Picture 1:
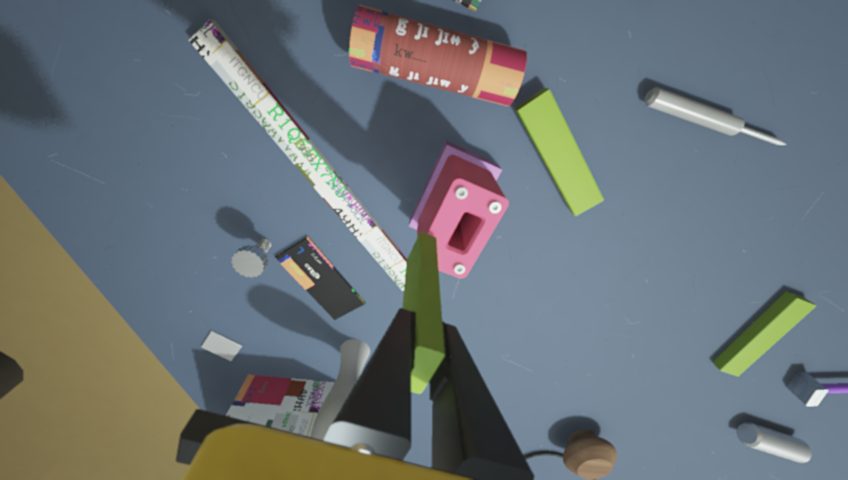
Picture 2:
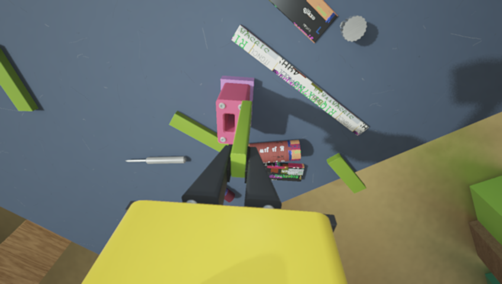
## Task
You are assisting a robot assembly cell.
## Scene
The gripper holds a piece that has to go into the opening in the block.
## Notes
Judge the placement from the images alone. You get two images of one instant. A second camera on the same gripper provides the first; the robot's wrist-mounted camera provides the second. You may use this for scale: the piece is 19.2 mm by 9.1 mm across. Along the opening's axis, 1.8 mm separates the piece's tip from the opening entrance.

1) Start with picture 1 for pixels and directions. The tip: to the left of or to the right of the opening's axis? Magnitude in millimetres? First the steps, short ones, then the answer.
Tip at (421, 250), opening at (464, 233)
Gap along the axis ≈ 1.8 mm
Pushed straight in, it lands at (421, 248)
Its miss has a component of 44.8 px left
Scale that way ≈ 2.04 px/mm
Offset = 44.8 / 2.04 = 22.0 mm
So: 22.0 mm left
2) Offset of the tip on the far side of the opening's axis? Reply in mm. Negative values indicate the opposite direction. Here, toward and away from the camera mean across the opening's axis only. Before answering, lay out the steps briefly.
Picture 1: tip at (421, 250), opening at (464, 233)
Picture 2: tip at (246, 110), opening at (229, 123)
Let g be the gap along the axis, d the offset away from picture 1's camera, and s the offset to the right in picture 1
s ≈ -22.0 mm
In picture 1 it looks 3.4 mm out along the axis: 0.46 g + 0.88 d + 0.12 s = 3.4
In picture 2 it looks -15.7 mm out along the axis: 0.52 g - 0.62 d + 0.59 s = -15.7
Solving: g = 1.8 mm, d = 5.9 mm
So: 5.9
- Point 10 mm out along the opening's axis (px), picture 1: (466, 242)
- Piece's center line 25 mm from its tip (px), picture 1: (420, 278)
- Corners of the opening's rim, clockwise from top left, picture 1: (464, 211), (483, 219), (464, 253), (446, 246)
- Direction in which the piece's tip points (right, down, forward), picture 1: [0.00, -0.46, 0.89]
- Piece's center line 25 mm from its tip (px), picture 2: (244, 124)
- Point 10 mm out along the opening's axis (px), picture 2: (228, 129)
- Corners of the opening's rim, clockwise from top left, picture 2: (224, 114), (234, 114), (234, 133), (224, 132)
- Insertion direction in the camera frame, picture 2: [0.05, -0.57, 0.82]
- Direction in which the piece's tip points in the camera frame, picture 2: [0.05, -0.57, 0.82]
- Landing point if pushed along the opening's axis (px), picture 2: (246, 109)
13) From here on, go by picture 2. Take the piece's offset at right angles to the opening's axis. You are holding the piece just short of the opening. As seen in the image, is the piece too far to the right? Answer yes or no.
Yes
